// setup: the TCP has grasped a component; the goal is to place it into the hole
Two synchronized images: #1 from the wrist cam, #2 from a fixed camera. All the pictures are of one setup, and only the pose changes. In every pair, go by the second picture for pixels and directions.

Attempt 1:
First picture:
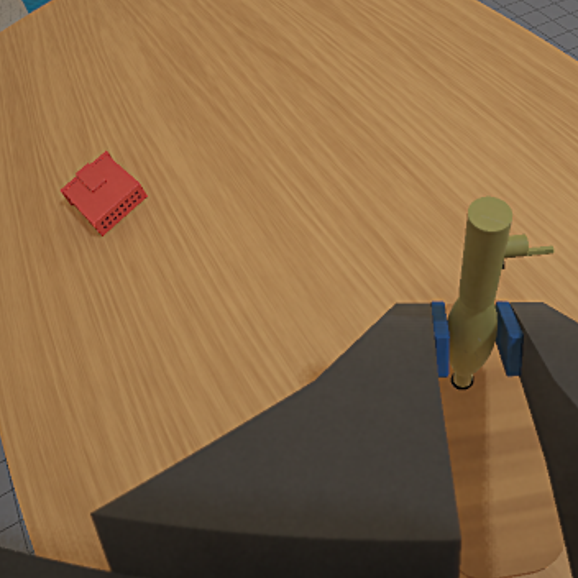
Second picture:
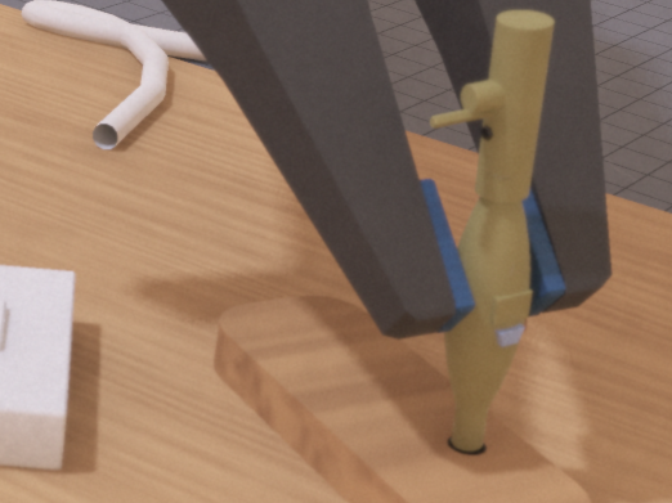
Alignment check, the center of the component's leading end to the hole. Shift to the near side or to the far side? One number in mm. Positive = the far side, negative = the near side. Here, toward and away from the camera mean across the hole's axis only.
0

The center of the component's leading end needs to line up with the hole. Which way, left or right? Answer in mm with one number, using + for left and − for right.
0

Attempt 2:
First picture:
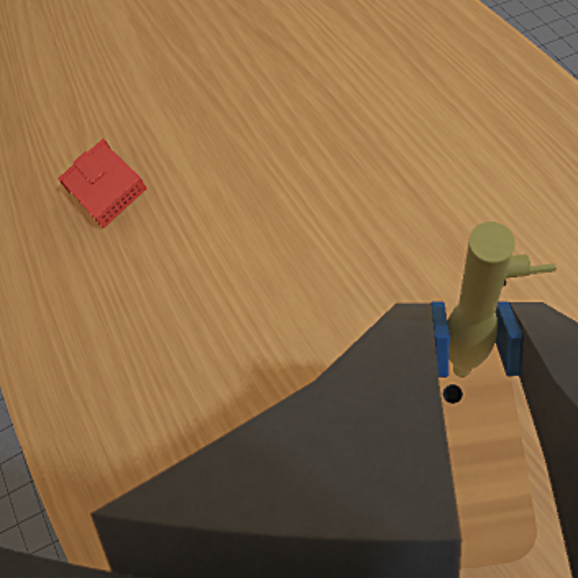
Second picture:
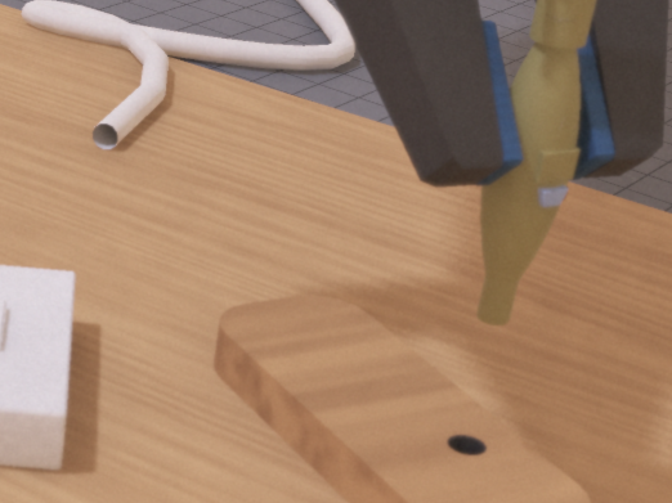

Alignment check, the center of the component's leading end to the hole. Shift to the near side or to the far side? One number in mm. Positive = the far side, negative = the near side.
1

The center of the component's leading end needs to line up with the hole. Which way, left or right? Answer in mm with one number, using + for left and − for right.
0

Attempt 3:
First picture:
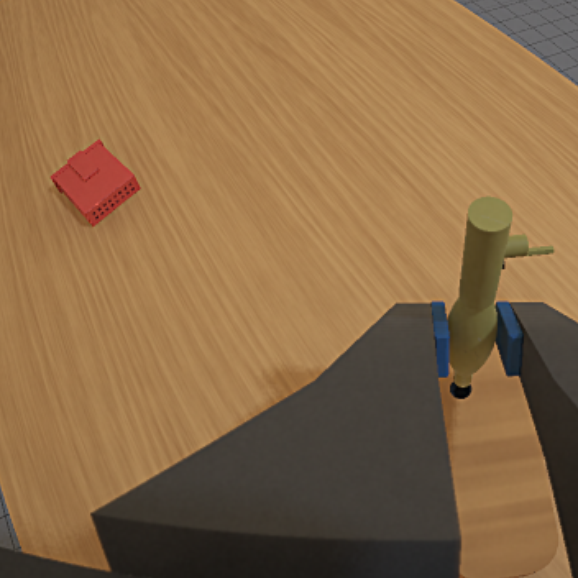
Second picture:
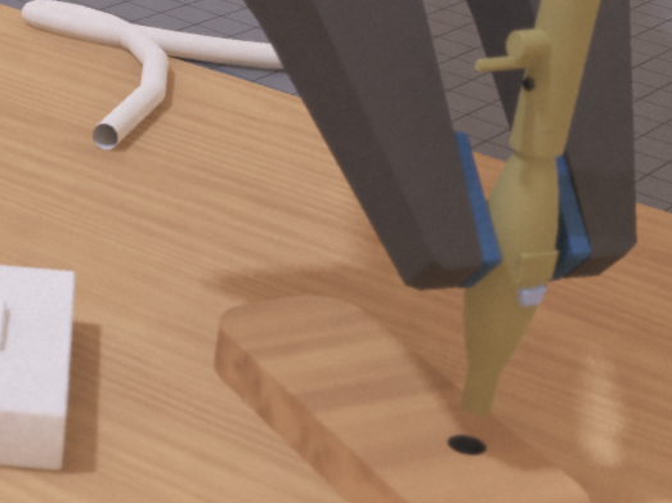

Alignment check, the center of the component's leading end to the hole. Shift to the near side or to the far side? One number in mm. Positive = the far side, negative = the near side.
0

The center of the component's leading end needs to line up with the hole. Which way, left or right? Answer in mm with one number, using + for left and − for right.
0

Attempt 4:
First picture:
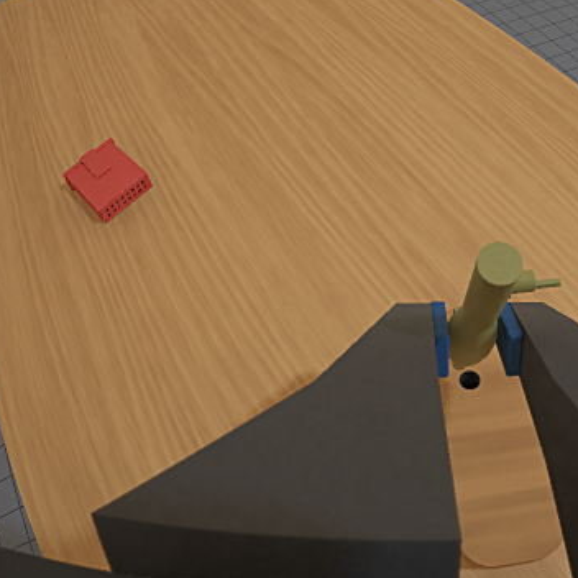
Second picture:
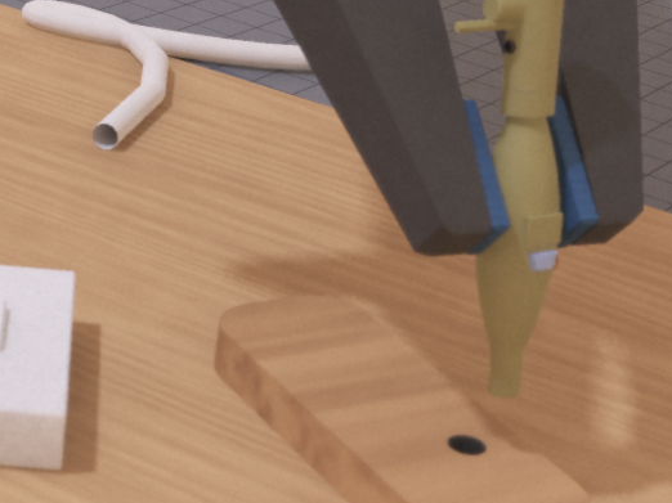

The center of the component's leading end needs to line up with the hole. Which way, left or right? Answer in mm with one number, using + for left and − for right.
3
